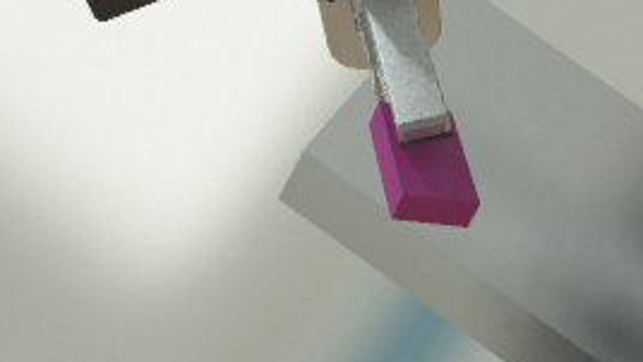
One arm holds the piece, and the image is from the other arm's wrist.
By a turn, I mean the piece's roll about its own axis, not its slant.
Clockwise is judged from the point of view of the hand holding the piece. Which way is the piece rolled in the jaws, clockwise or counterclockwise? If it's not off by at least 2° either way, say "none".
Counterclockwise

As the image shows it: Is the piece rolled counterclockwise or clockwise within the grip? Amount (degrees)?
Clockwise, 28°

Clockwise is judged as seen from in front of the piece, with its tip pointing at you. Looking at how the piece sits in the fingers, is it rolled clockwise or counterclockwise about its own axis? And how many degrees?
Clockwise, 28°

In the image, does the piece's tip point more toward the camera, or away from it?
Toward

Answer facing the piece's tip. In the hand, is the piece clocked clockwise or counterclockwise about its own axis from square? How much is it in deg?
Clockwise, 28°
